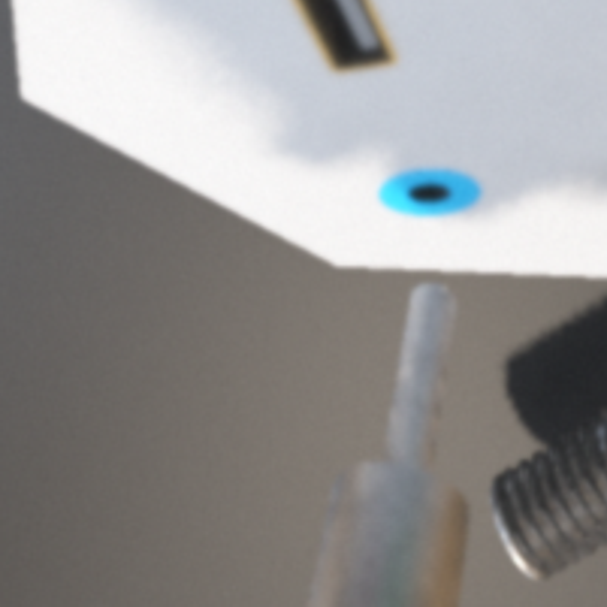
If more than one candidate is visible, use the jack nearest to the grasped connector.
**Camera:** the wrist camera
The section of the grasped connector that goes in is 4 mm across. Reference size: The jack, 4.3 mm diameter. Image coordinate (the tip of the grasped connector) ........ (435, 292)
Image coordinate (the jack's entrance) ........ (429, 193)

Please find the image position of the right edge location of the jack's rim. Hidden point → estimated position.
(452, 192)
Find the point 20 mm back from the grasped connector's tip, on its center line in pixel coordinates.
(397, 526)
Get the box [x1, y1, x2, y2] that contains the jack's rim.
[406, 182, 451, 203]
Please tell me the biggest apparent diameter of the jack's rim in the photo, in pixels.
45 px
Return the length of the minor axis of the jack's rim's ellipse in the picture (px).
21 px
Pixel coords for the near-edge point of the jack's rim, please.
(428, 182)
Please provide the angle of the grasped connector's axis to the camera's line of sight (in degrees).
58°
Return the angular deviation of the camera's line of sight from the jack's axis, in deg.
64°
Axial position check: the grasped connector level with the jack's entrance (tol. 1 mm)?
no
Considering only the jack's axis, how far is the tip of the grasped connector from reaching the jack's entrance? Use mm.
9.3 mm
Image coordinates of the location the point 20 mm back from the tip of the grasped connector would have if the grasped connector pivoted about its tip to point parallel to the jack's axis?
(448, 548)
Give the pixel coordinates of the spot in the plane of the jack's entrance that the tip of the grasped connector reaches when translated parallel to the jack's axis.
(429, 193)
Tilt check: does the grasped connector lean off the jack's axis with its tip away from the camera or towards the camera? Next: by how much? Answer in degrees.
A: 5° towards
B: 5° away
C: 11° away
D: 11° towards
C
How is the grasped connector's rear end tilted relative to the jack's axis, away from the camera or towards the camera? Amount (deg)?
towards, 11°
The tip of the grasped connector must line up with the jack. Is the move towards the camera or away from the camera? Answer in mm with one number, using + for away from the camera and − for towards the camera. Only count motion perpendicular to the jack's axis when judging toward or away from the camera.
-0.1
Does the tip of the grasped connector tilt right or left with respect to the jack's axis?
right
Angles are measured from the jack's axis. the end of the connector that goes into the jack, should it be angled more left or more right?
left
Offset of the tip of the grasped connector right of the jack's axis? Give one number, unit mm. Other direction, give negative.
0.0
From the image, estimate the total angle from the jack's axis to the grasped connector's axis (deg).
16°
